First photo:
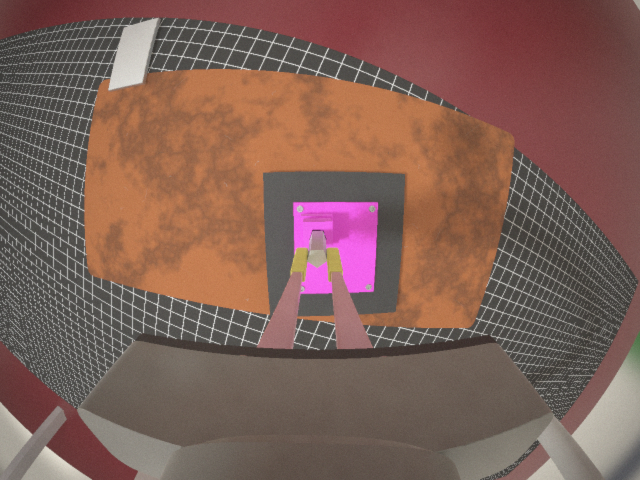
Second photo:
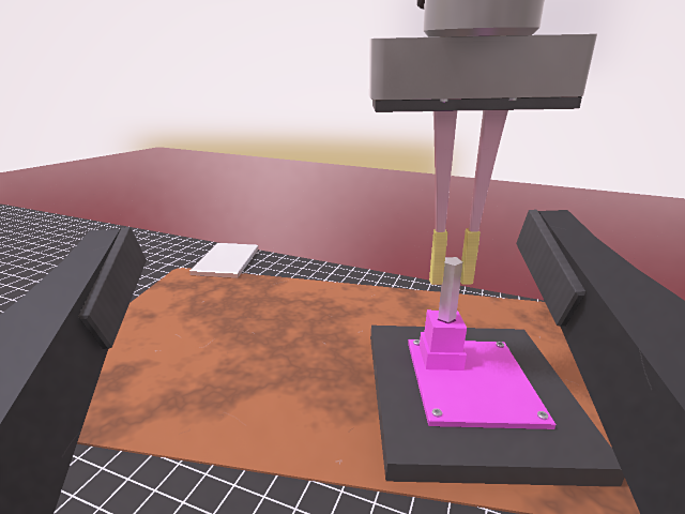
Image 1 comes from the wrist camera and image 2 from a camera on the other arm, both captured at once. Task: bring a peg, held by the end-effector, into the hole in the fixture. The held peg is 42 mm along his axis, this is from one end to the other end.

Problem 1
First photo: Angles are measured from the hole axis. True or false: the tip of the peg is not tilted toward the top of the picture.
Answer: False
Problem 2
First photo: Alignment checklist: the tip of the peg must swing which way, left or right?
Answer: left
